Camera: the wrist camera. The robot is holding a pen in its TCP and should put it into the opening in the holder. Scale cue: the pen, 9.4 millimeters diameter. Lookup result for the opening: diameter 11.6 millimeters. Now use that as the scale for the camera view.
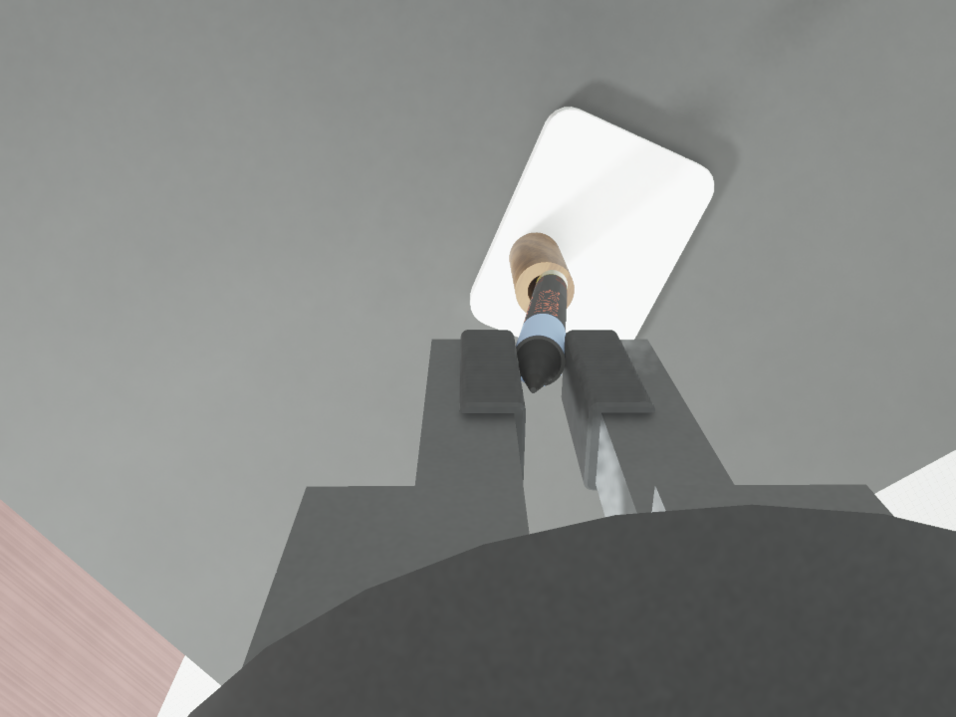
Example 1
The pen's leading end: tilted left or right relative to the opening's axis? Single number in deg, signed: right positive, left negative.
4

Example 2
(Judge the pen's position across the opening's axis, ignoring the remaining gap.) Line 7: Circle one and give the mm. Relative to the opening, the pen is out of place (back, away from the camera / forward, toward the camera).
Forward, toward the camera, 8.2 mm

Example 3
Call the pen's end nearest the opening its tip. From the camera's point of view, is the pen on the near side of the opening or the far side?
The near side.

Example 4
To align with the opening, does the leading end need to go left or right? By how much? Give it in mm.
left, 2.7 mm

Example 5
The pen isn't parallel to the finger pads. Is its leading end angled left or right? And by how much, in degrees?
right, 8°

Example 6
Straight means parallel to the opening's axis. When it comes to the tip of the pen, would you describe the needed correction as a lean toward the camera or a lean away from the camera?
Toward

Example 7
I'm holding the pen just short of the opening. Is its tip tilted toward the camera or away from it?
Away from the camera.
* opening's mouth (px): (544, 291)
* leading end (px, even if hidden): (551, 285)
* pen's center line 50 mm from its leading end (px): (546, 313)
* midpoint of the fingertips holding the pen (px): (537, 366)
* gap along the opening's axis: 20.1 mm
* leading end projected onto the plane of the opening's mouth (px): (545, 266)
